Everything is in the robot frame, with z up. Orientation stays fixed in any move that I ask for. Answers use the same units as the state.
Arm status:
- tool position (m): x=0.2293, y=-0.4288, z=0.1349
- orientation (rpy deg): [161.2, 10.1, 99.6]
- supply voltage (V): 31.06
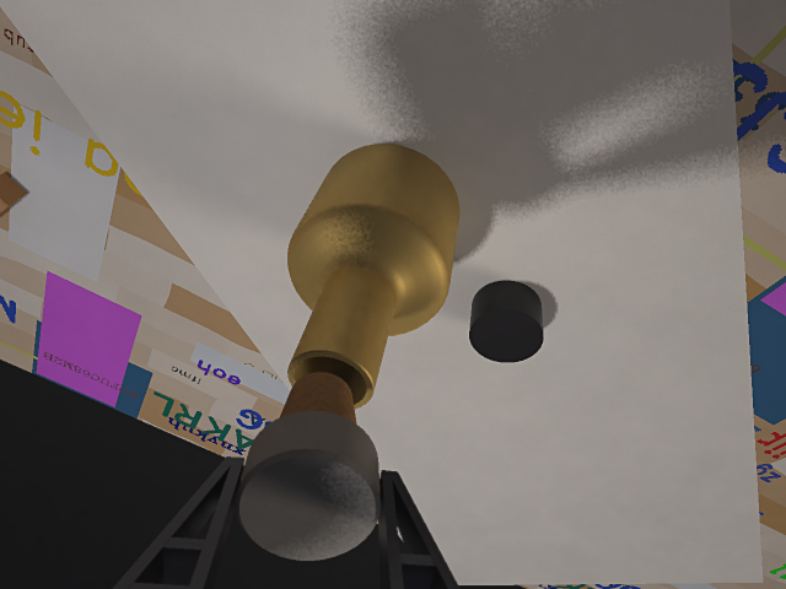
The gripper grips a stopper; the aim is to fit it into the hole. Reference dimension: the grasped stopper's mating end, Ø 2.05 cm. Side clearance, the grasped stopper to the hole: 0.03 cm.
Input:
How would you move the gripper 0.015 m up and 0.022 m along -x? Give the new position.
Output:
x=0.2073, y=-0.4288, z=0.1499
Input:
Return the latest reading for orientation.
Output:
[161.2, 10.1, 99.6]
